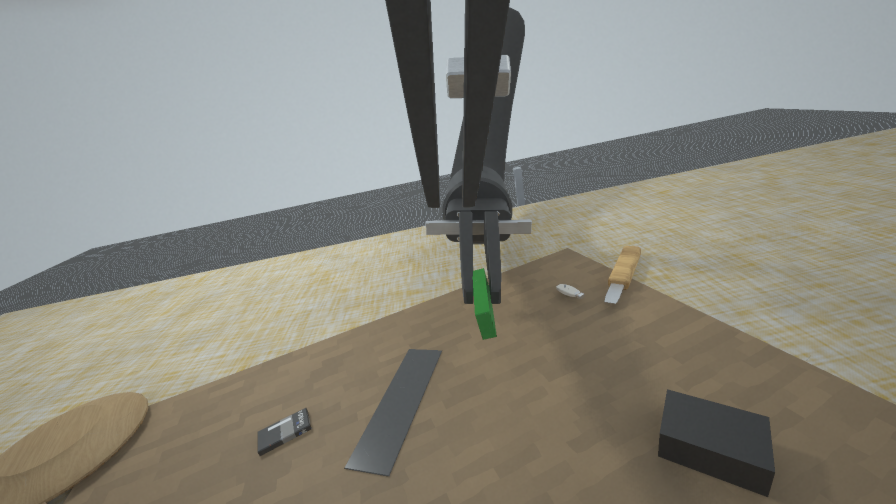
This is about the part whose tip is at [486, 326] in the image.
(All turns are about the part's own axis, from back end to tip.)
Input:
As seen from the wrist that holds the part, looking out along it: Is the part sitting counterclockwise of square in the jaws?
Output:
No
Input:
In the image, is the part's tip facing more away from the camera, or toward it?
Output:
Toward
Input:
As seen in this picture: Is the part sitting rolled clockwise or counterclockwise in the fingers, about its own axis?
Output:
Counterclockwise
